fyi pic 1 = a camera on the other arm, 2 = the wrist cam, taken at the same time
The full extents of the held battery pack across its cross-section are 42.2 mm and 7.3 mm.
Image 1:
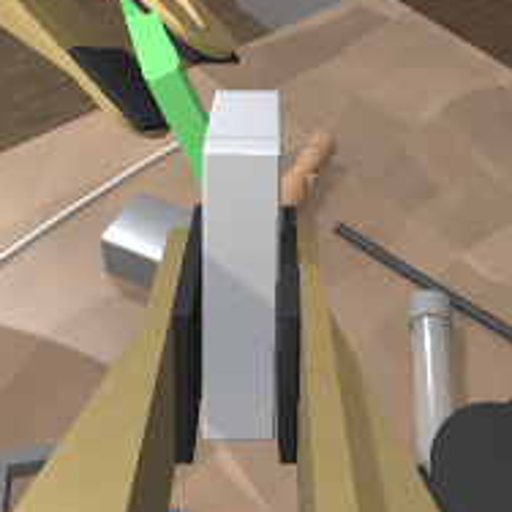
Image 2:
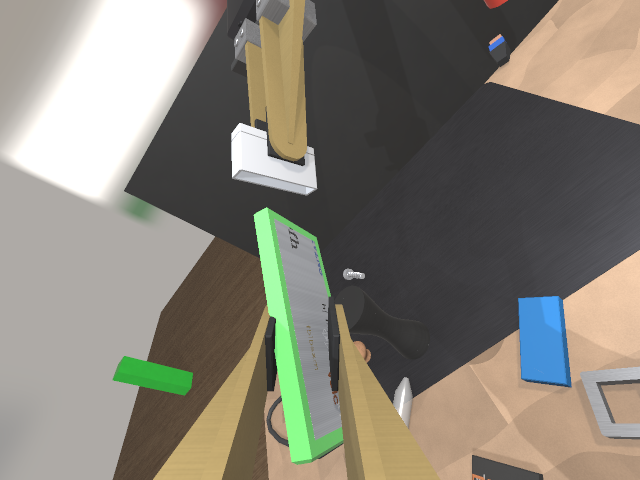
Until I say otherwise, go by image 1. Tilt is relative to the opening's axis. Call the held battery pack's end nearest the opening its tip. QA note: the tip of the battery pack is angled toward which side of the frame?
Right
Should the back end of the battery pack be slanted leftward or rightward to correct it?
It should be slanted rightward.
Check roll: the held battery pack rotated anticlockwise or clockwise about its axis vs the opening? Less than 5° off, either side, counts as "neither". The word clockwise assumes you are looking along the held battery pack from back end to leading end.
Clockwise
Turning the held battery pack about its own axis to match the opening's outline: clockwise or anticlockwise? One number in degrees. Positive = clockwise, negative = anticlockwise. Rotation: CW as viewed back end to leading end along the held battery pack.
-25
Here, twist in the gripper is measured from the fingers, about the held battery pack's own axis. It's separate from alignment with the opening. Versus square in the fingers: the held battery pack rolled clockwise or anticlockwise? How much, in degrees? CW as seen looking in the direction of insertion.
31° anticlockwise
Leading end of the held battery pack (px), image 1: (208, 160)
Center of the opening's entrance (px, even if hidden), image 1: (246, 220)
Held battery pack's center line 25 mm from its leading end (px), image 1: (190, 119)
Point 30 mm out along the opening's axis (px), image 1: (250, 153)
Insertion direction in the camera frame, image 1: [0.03, 0.25, -0.97]
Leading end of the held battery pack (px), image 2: (288, 225)
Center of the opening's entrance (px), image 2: (277, 183)
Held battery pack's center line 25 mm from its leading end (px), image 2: (297, 273)
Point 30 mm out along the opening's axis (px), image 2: (280, 238)
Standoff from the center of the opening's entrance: 25.5 mm
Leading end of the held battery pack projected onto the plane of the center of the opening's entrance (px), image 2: (285, 177)
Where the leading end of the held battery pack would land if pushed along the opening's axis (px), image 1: (197, 219)
